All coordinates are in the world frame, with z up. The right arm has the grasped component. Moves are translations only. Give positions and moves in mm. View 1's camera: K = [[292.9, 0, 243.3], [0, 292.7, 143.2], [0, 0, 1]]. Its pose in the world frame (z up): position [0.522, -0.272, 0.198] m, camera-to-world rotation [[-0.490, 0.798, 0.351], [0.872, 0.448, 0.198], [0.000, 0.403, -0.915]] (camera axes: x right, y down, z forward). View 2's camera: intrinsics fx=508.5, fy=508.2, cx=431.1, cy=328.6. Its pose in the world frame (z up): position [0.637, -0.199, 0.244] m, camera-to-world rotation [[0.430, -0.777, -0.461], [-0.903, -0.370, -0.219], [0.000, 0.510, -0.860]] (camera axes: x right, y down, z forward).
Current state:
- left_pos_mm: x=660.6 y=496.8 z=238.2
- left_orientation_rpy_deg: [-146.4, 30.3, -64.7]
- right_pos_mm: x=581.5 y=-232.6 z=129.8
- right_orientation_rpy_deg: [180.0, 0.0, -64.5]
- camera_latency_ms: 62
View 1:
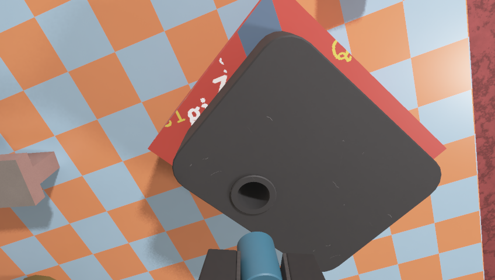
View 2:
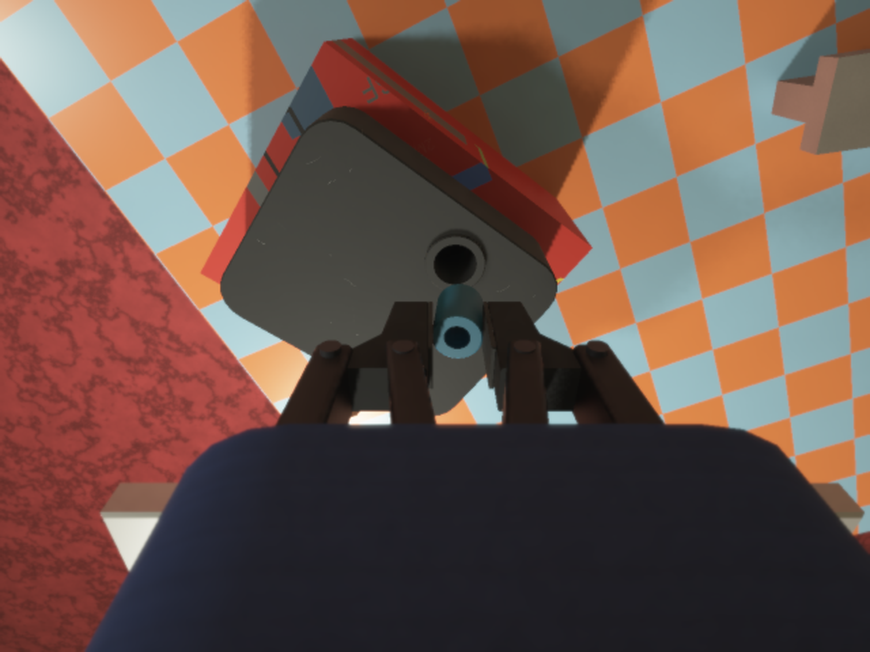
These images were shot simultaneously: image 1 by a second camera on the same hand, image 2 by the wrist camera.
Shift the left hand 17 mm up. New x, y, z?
x=660.6 y=496.8 z=255.2
